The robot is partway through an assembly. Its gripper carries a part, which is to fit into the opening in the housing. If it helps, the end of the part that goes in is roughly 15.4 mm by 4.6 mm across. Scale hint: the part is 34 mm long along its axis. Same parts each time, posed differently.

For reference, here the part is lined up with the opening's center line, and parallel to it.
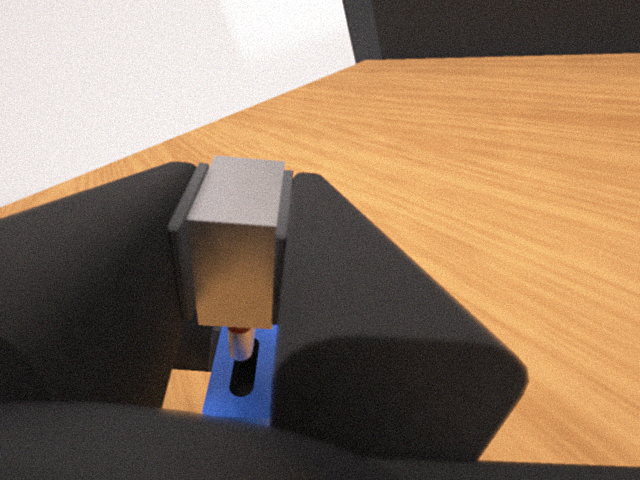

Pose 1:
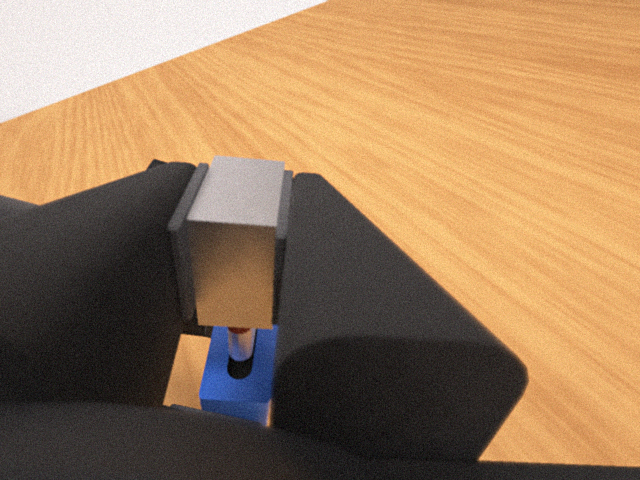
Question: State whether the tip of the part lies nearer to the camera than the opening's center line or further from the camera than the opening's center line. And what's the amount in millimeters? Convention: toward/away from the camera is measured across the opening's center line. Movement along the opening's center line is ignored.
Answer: 0 mm

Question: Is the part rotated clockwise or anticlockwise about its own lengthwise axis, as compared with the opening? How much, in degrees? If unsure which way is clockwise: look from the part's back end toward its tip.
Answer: 0°
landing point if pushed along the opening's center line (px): [244, 343]
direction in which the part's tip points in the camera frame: [-0.10, 0.79, 0.60]
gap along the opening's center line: 5 mm

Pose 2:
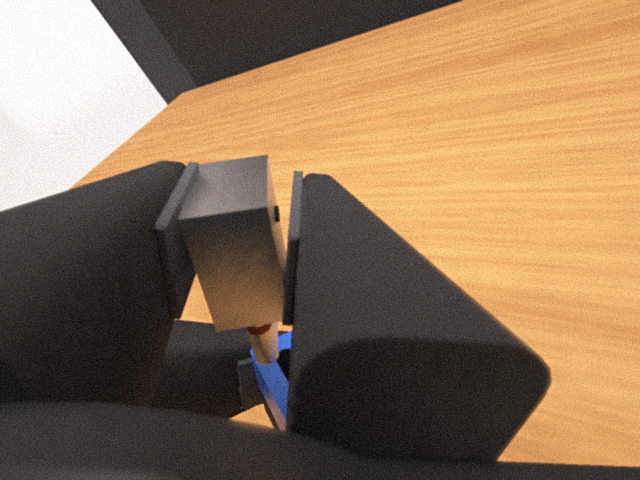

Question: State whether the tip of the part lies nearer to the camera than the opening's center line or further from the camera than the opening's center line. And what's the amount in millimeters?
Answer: nearer, 2 mm

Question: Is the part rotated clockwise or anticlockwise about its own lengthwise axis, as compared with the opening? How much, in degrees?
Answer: clockwise, 22°
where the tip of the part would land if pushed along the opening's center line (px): [278, 386]
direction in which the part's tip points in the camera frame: [0.11, 0.83, 0.54]
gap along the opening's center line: 16 mm

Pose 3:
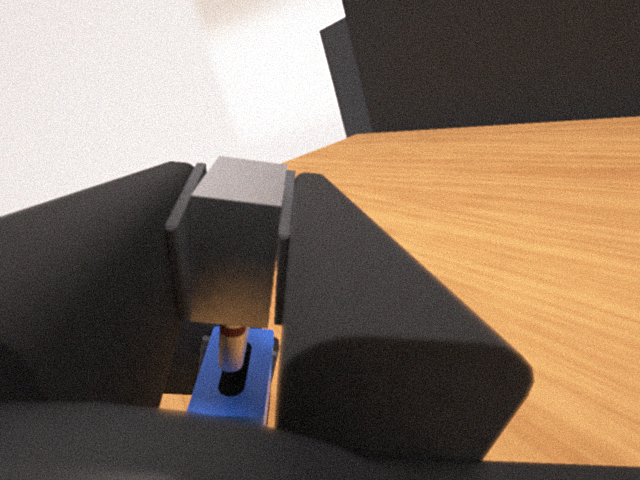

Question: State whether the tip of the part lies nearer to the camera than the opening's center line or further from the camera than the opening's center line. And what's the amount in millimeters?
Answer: nearer, 2 mm

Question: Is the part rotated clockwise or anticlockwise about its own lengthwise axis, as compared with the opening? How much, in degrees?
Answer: 0°
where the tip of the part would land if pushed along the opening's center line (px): [234, 372]
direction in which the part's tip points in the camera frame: [-0.14, 0.88, 0.44]
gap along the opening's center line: 7 mm

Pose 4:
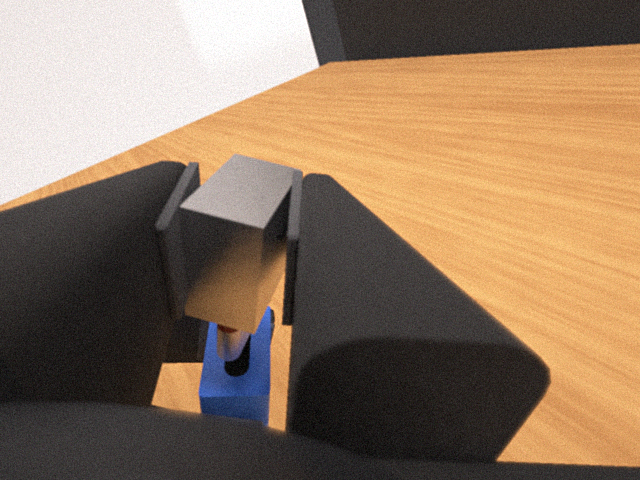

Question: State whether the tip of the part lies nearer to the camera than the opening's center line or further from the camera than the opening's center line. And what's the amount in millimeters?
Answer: nearer, 3 mm

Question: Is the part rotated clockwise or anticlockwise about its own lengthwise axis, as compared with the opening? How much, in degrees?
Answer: clockwise, 18°
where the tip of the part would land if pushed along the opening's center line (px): [239, 355]
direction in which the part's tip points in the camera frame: [-0.15, 0.80, 0.58]
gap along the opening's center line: 7 mm

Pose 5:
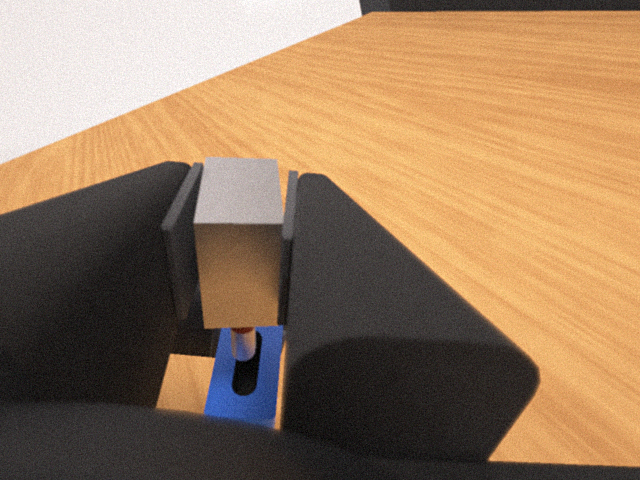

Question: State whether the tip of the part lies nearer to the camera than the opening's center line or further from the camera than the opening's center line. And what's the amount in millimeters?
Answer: further, 2 mm

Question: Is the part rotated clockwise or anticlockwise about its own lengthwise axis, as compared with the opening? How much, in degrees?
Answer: anticlockwise, 7°
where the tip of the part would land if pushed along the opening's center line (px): [244, 352]
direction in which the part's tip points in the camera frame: [-0.10, 0.79, 0.60]
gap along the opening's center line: 8 mm
